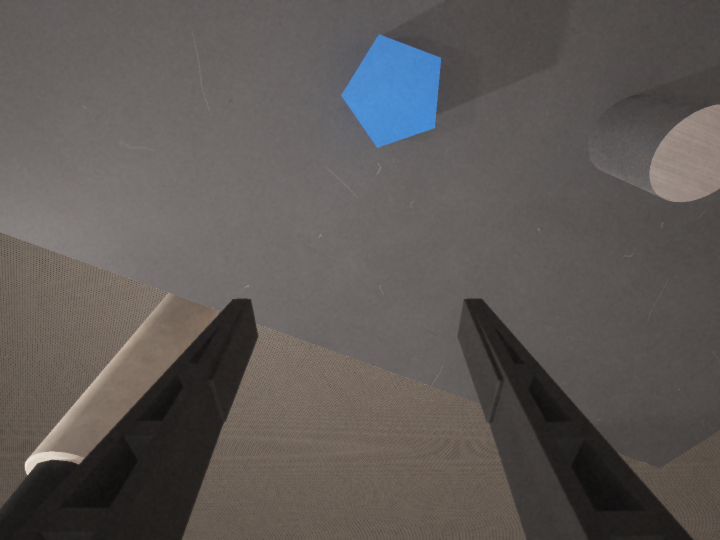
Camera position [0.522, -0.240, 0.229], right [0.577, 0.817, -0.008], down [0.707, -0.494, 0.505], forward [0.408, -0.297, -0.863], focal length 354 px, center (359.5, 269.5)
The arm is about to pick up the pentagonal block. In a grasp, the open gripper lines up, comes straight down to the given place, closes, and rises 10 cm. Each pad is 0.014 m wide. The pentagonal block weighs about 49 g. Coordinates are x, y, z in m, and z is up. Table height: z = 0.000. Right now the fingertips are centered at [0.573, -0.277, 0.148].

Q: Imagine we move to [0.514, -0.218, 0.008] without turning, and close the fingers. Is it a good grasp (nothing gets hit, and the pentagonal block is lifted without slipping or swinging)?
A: No.

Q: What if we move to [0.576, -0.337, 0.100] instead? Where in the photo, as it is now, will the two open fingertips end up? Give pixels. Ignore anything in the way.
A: [192, 317] and [320, 317]

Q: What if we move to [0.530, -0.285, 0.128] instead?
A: [152, 194] and [352, 193]
